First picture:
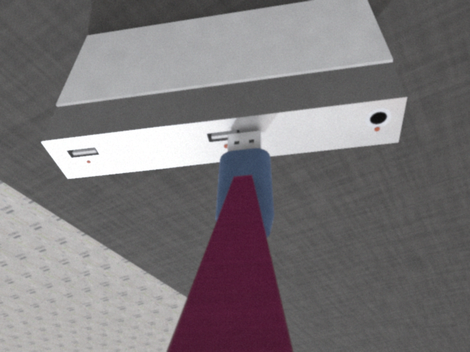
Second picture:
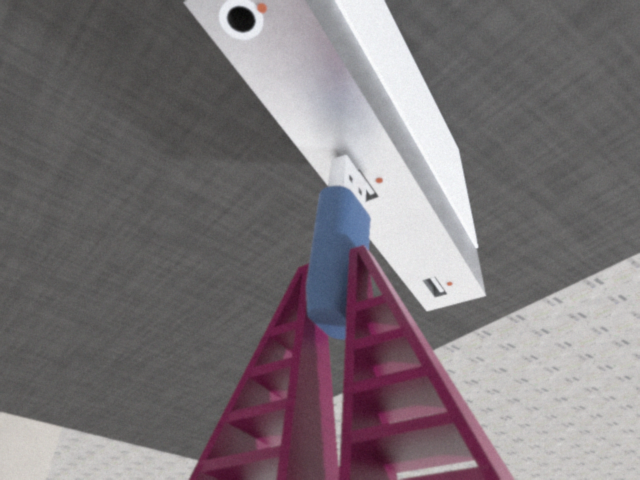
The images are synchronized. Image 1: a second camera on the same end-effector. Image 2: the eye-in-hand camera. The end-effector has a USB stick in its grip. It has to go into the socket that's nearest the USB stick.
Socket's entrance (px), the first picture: (223, 136)
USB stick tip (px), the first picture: (245, 136)
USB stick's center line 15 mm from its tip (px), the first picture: (244, 164)
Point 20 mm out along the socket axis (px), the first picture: (222, 176)
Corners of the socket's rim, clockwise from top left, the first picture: (206, 133), (239, 129), (241, 138), (209, 142)
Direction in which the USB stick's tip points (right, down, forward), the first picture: [0.02, -0.69, 0.72]
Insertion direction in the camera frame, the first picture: [0.01, -0.76, 0.65]
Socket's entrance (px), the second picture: (362, 186)
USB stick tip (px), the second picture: (349, 171)
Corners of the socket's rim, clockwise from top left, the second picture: (343, 175), (359, 169), (379, 197), (364, 202)
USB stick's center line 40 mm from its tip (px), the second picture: (335, 304)
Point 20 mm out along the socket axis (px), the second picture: (364, 243)
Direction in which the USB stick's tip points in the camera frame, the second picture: [0.11, -0.80, 0.59]
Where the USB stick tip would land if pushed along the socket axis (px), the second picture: (349, 167)
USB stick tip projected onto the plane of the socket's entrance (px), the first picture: (245, 134)
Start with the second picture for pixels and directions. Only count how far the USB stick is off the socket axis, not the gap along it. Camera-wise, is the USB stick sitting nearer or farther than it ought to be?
nearer
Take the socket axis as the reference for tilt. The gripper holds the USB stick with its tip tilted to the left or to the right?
The tip is tilted to the right.
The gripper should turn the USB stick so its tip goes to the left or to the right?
So the tip goes to the left.
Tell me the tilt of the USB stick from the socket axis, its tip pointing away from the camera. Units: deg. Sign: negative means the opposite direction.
-2
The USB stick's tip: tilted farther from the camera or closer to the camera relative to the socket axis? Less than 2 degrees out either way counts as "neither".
Closer
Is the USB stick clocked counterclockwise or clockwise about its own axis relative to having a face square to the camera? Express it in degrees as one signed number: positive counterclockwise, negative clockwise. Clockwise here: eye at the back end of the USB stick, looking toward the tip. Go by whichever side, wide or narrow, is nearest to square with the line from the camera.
31
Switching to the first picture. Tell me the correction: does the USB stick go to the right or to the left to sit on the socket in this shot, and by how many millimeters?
To the left, 8 millimeters
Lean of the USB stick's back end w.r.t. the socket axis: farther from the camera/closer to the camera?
Closer
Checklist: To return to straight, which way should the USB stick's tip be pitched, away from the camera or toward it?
The tip should be pitched 6° toward the camera.
